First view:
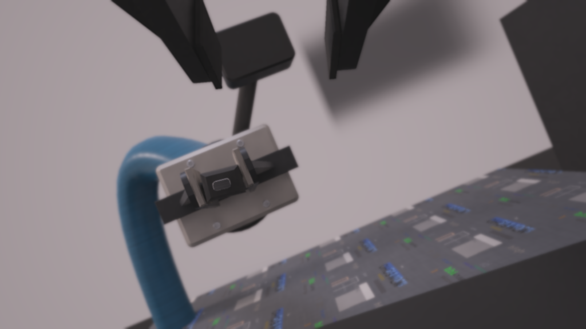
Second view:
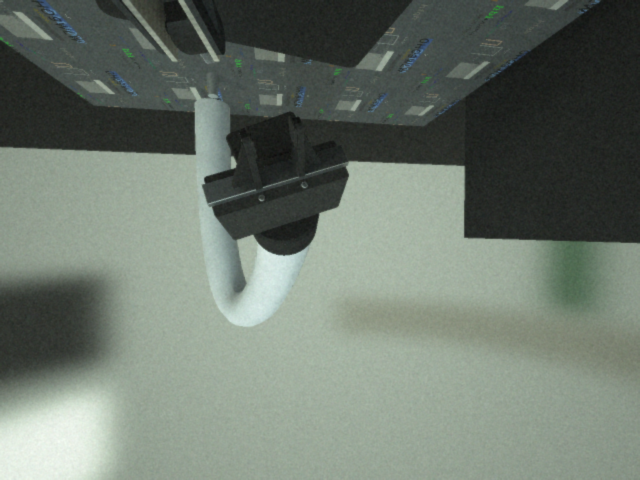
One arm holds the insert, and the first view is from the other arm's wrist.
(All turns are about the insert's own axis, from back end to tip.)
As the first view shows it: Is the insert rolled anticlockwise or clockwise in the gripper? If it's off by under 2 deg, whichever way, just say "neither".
Clockwise
